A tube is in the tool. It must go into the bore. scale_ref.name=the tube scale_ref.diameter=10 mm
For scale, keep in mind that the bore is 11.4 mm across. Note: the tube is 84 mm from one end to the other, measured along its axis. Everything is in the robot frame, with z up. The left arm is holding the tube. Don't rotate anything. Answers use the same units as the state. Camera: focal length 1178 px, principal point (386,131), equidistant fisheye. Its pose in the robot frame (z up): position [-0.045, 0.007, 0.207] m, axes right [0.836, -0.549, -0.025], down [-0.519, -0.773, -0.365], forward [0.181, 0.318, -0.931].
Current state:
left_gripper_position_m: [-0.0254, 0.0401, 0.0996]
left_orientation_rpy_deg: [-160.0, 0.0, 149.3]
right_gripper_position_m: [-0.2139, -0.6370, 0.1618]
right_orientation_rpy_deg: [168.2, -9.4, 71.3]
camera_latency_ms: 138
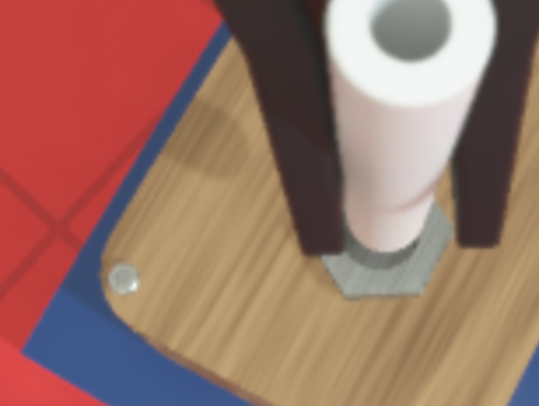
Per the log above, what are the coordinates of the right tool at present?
[-0.2139, -0.6370, 0.1618]

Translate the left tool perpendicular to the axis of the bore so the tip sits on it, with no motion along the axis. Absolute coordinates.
[-0.0253, 0.0424, 0.0996]
